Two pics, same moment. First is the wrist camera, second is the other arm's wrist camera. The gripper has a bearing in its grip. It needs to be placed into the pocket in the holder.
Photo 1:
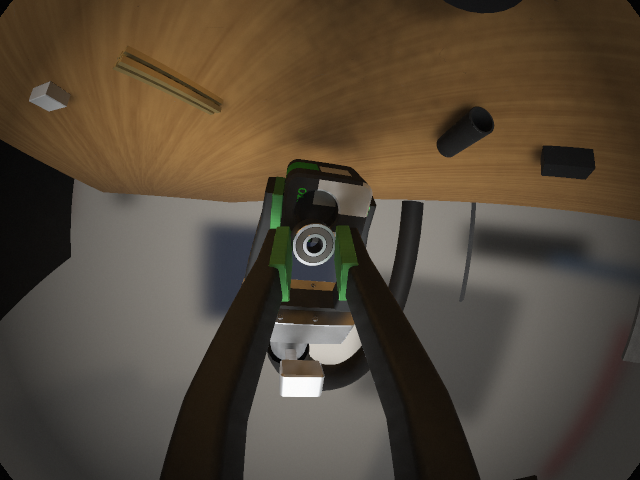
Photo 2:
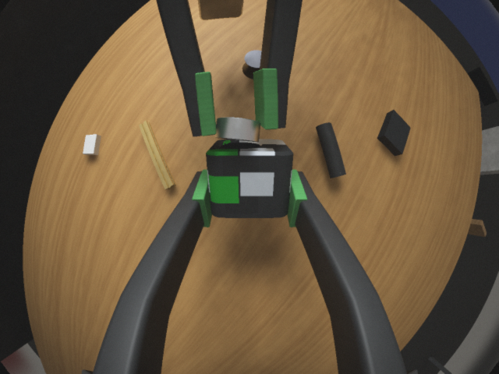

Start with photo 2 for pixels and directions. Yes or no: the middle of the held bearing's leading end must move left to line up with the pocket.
No
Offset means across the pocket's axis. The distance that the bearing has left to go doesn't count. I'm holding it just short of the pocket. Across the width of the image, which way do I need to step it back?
To the right.
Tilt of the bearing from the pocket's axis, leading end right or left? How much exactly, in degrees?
Left, 6.9°
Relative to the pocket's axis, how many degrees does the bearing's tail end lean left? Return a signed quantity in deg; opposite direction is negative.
-6.9
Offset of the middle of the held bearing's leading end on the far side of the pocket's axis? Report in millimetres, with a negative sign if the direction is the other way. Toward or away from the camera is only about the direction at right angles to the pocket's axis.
-14
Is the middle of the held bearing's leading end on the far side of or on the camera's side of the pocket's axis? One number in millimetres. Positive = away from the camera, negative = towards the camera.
-14
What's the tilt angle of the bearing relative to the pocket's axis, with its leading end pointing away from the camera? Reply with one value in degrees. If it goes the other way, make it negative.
-11.6
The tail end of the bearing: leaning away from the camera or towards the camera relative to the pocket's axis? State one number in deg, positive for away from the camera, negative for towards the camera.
+11.6
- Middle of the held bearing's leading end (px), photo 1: (310, 239)
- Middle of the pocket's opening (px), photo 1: (316, 212)
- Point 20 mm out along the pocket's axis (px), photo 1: (320, 228)
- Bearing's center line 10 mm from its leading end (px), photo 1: (314, 245)
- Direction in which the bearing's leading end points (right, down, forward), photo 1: [-0.24, -0.32, 0.92]
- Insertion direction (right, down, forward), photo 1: [-0.10, -0.50, 0.86]
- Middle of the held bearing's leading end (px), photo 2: (236, 139)
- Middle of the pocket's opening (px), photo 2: (240, 144)
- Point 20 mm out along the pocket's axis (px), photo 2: (240, 111)
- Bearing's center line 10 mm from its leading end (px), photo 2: (238, 121)
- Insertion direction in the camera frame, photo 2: [0.00, 0.91, 0.41]
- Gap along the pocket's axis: 5 mm
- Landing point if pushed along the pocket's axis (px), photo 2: (236, 149)
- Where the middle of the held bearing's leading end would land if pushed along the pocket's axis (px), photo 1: (310, 234)
